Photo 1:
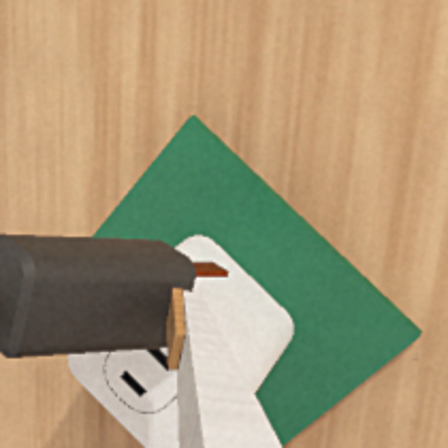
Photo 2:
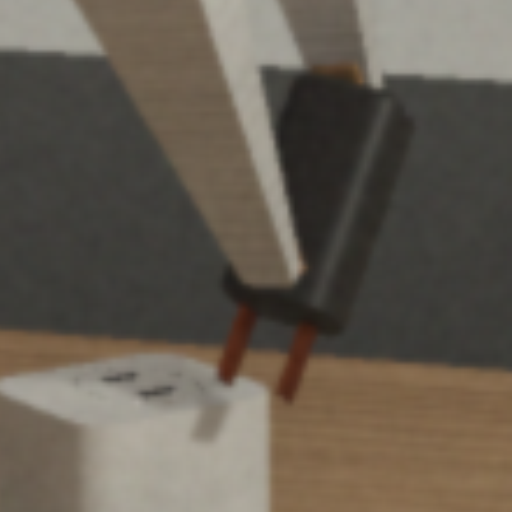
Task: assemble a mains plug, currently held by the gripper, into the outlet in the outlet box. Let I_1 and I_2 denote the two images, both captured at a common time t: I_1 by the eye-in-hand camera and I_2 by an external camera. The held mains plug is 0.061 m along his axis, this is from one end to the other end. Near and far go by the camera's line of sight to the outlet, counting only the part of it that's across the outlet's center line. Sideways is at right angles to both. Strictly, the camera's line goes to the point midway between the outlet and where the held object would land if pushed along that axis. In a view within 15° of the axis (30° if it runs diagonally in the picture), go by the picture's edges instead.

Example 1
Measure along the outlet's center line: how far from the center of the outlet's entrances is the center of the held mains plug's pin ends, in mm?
6.5 mm

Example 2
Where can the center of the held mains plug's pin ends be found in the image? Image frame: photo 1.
(213, 292)

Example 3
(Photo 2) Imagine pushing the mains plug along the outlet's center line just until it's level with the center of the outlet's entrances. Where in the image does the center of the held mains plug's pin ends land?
(253, 424)

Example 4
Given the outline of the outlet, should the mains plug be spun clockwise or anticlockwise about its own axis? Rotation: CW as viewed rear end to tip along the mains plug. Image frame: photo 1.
clockwise

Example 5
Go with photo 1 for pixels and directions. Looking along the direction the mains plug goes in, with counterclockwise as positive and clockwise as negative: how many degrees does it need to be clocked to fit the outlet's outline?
-29°

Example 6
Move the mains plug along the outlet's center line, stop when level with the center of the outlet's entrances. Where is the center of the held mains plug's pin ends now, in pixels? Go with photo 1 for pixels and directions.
(222, 284)

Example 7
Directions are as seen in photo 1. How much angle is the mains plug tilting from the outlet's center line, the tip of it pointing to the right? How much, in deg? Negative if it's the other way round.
30

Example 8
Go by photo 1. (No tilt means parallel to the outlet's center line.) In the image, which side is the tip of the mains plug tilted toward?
Right

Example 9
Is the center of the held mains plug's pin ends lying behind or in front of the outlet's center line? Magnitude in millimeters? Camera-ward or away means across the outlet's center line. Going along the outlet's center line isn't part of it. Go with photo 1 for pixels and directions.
in front, 35.1 mm

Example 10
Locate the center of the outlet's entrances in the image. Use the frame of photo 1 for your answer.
(146, 370)

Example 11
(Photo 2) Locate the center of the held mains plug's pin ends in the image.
(253, 391)

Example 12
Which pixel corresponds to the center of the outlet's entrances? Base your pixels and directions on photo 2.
(138, 384)

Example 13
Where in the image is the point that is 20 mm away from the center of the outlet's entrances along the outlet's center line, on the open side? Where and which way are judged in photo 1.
(115, 402)

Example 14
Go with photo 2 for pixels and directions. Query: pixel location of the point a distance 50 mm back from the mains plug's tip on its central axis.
(339, 147)

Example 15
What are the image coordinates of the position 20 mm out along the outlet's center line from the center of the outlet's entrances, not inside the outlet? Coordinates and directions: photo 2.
(137, 286)

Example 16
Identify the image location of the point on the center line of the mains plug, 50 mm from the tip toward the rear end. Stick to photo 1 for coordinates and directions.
(43, 295)

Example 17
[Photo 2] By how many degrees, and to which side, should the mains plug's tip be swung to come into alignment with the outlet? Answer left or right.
19 degrees, right

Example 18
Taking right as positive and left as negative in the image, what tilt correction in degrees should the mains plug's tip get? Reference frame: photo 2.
19°

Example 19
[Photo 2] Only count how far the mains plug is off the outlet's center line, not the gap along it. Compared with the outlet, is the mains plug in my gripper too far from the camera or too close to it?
It's too close to the camera.

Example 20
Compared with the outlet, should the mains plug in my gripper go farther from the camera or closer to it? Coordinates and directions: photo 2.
It should go farther from the camera.
